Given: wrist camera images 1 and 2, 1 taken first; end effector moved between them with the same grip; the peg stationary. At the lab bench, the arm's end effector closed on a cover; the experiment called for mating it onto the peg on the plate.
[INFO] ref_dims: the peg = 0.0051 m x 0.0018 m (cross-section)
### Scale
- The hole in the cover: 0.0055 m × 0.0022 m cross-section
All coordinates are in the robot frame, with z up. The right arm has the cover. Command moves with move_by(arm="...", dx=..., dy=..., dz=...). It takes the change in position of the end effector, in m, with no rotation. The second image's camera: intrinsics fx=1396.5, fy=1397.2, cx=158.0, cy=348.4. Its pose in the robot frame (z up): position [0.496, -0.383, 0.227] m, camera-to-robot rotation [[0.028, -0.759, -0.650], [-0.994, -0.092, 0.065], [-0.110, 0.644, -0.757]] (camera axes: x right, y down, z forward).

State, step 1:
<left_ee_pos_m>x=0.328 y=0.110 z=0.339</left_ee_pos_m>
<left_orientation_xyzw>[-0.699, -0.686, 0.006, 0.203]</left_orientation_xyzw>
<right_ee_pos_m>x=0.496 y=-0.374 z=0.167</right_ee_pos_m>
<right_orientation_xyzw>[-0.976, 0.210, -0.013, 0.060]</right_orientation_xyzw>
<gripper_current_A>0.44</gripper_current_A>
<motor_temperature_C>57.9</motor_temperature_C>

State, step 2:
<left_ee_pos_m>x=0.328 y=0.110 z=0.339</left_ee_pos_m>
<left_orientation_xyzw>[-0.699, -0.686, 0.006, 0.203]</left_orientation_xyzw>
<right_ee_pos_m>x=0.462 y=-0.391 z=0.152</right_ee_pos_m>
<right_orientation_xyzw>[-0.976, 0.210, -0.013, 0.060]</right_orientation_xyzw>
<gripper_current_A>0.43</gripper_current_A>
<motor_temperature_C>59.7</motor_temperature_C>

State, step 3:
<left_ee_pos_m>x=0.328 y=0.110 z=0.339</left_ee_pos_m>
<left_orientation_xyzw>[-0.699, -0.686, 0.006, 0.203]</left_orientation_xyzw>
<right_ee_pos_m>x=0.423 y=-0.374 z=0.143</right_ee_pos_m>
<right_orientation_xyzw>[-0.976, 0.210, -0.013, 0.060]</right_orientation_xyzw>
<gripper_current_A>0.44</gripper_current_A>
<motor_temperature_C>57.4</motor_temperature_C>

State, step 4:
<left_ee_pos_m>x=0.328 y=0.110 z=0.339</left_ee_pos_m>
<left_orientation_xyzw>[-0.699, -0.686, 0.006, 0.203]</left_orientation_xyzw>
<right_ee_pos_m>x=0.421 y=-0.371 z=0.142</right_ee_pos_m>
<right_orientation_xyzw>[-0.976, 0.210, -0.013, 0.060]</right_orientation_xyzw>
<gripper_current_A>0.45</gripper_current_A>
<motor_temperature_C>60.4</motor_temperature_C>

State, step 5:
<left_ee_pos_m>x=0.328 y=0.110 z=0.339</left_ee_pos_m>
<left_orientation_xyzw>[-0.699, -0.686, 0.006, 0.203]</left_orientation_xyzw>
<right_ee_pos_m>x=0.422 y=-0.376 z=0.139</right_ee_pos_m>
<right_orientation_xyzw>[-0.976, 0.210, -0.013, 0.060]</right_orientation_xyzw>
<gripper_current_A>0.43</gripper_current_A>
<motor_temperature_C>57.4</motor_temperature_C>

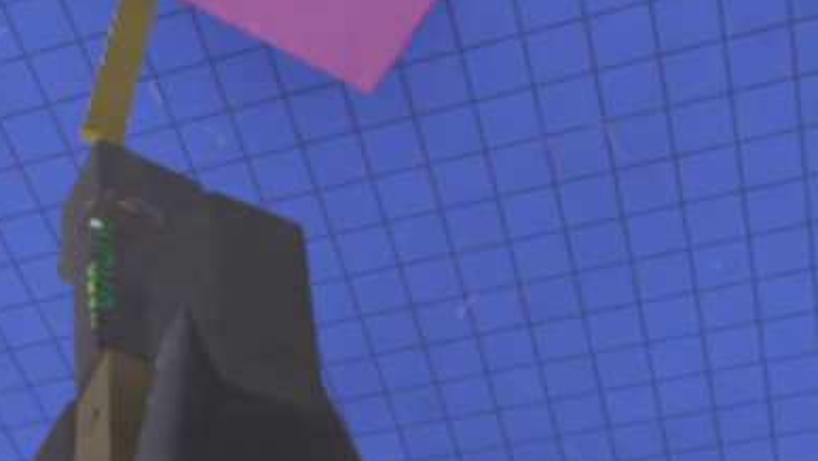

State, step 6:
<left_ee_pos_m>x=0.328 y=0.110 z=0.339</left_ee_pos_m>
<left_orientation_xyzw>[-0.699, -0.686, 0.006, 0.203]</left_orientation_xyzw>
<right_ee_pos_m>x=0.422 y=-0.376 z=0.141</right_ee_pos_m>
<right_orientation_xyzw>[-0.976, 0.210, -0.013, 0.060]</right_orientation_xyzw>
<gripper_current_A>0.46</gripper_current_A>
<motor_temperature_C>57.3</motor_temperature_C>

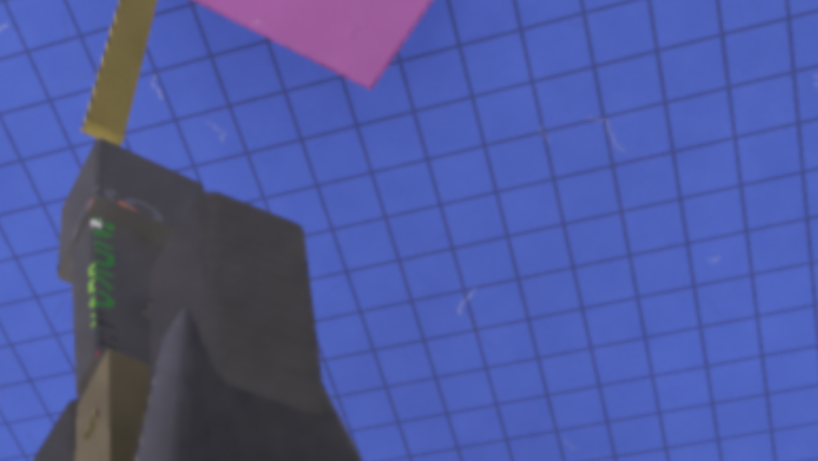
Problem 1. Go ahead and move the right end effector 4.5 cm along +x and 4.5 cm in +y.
move_by(arm="right", dx=0.045, dy=0.045, dz=0.000)

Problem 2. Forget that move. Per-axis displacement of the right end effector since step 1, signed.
x=-0.074 y=-0.002 z=-0.026

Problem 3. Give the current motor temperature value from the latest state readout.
57.3 C
